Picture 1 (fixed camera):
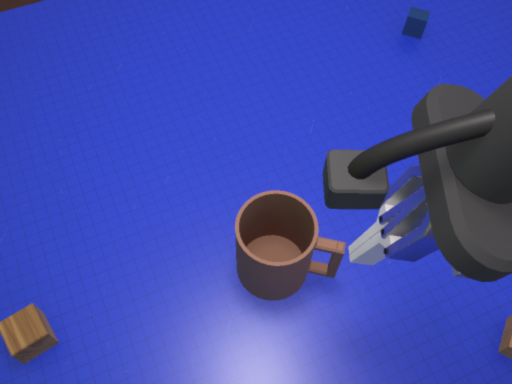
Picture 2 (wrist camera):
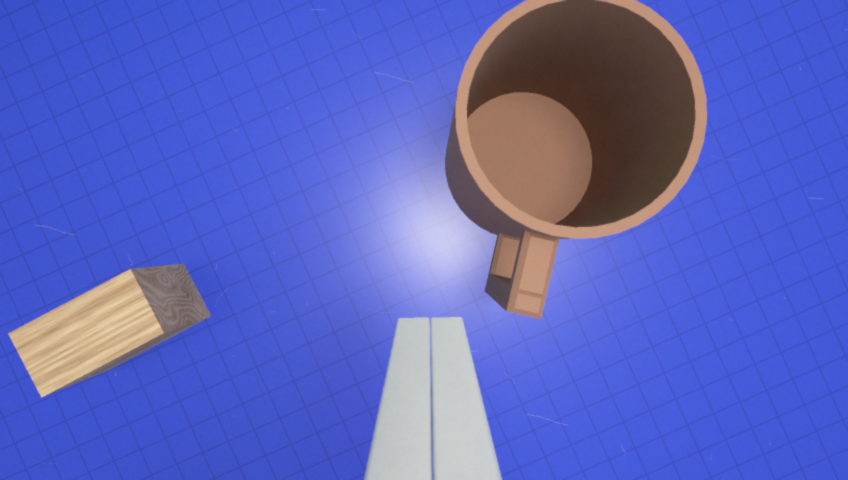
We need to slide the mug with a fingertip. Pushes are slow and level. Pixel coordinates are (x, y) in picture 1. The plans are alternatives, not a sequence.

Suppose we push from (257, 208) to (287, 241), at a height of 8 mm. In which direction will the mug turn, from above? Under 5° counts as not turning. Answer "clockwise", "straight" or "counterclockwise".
clockwise

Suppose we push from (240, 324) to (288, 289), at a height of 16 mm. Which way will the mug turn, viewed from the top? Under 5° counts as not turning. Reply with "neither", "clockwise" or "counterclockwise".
counterclockwise

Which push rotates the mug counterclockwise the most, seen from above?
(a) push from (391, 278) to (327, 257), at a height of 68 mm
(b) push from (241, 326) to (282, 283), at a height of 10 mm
(b)
